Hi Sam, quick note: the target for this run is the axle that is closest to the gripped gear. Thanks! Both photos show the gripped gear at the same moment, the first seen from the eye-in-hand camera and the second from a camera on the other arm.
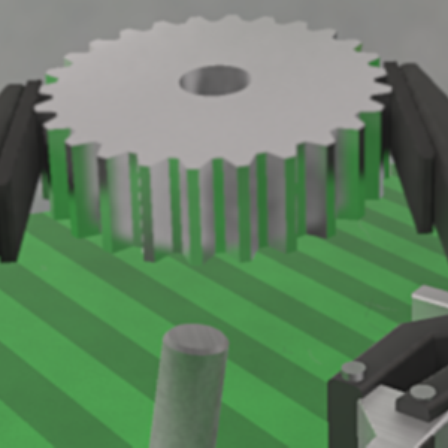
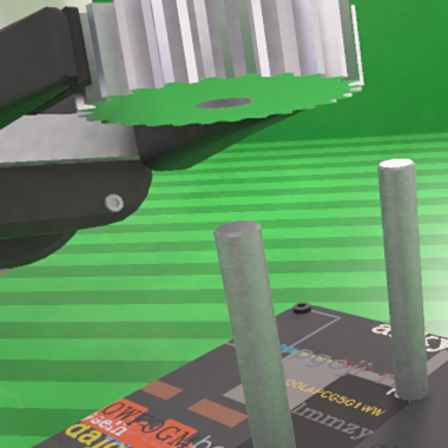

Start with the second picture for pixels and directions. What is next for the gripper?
Swing the gripped gear's rear end 16° nearer to the camera, pivoting on its leading end. Move the gripped gear 1.5 mm to the left and 2.8 mm further from the camera. Then slide it straight on.
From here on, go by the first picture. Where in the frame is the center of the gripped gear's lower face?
x=218, y=164
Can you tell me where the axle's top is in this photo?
x=196, y=336
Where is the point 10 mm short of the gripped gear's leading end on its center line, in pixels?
x=216, y=94
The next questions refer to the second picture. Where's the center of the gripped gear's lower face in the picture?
x=224, y=103
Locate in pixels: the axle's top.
x=236, y=226
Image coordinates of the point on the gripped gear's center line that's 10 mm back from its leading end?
x=215, y=38
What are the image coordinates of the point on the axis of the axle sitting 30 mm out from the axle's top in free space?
x=205, y=45
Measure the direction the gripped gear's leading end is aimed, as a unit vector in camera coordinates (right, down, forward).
[0.12, 0.98, 0.18]
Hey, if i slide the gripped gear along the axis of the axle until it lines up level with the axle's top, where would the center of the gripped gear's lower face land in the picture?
x=246, y=229
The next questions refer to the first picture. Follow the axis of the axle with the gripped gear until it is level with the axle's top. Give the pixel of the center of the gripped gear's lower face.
x=197, y=325
